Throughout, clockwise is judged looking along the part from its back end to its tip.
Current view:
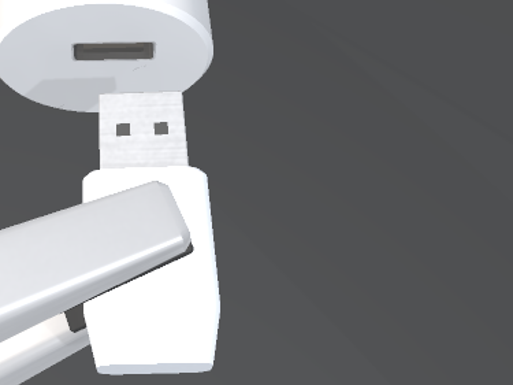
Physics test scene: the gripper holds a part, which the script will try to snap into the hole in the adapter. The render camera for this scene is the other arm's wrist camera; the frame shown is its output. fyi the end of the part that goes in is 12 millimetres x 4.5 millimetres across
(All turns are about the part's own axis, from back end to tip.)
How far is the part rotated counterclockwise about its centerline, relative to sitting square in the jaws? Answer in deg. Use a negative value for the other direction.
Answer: -4

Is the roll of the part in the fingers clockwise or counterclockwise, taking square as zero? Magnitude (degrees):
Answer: 4° clockwise
